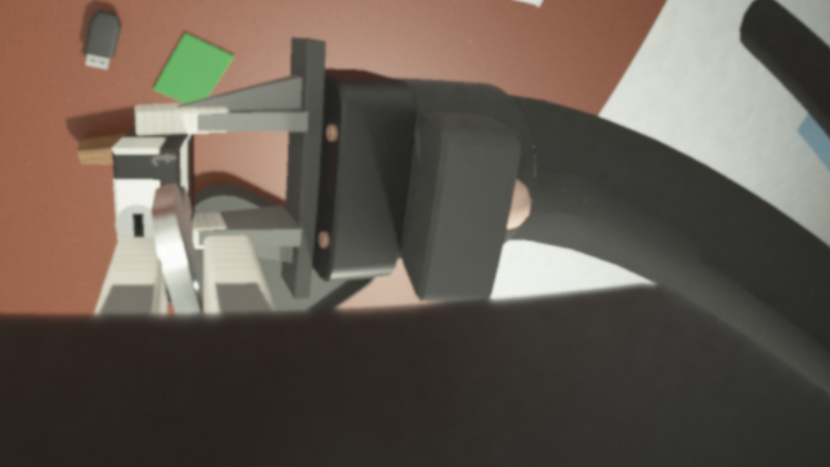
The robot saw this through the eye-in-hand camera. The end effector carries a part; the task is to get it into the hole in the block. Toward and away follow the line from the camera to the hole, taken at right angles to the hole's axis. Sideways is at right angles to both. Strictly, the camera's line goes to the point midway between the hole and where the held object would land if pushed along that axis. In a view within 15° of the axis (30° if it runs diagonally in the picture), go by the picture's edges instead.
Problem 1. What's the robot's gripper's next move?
Swing the part's tail end 4.7 deg to the left and 7.7 deg further from the camera, pivoting on its tip. Roll it 13.8 deg clockwise, as seen from its tail end. Shift the part 0.008 m to the left and 0.018 m further from the camera. Then push it straight in.

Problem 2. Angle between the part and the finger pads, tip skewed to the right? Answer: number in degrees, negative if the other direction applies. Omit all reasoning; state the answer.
0.0

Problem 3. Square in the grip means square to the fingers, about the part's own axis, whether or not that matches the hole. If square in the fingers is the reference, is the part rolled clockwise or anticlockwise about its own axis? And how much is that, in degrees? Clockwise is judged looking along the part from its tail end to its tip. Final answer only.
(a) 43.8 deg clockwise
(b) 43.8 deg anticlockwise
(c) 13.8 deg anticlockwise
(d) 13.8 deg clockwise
c

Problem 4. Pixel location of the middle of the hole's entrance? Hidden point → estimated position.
x=138, y=226

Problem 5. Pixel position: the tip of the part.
x=183, y=197

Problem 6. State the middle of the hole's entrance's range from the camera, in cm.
14.8 cm

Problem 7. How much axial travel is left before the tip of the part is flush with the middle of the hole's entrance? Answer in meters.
0.012 m

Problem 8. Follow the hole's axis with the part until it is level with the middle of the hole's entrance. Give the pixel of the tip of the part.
x=189, y=183

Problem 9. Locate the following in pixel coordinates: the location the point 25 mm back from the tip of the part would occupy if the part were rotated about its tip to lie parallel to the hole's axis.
x=168, y=239
